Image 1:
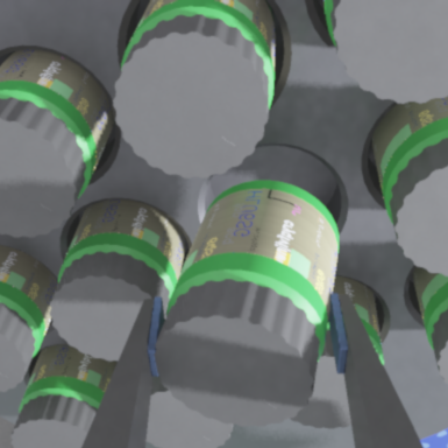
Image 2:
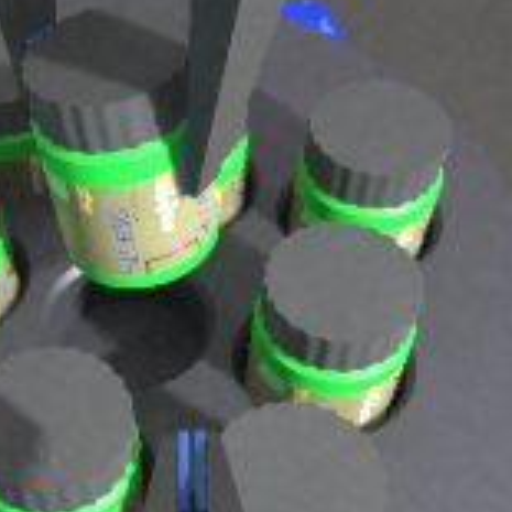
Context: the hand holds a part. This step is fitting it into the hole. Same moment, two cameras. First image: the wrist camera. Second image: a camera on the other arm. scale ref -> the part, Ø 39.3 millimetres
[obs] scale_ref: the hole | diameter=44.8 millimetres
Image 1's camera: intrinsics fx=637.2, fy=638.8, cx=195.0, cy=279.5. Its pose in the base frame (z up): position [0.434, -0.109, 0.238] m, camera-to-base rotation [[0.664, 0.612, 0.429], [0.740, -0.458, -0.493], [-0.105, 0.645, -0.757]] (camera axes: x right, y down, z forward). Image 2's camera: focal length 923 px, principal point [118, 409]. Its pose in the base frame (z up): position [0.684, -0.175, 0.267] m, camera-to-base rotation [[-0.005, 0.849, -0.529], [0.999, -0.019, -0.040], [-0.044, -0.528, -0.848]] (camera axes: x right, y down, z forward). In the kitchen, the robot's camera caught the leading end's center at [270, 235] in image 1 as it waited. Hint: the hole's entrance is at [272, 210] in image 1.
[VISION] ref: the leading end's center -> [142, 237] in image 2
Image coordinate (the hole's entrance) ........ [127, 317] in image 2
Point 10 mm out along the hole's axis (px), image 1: [271, 228]
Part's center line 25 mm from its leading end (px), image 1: [254, 292]
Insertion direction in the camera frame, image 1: [0.10, -0.65, 0.76]
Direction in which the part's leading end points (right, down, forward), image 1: [0.25, -0.65, 0.72]
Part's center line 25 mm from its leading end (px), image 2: [127, 160]
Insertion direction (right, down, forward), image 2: [0.04, 0.53, 0.85]
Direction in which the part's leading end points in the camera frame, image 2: [0.17, 0.59, 0.79]
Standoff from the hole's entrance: 24.8 mm
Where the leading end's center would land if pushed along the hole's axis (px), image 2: [144, 298]
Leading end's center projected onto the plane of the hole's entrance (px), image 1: [271, 188]
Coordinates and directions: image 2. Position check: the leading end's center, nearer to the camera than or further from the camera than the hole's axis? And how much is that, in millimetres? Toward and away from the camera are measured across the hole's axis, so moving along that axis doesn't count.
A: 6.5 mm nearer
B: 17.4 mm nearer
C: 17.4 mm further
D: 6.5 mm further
D
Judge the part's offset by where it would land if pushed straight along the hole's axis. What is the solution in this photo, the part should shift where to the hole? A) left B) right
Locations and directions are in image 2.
A
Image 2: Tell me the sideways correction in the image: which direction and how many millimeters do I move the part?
Left, 5.1 mm
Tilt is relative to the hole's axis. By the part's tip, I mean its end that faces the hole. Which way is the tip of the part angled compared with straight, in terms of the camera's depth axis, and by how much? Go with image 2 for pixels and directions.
Toward the camera, 5°
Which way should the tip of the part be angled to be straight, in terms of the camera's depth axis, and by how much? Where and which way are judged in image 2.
Away from the camera, 5°
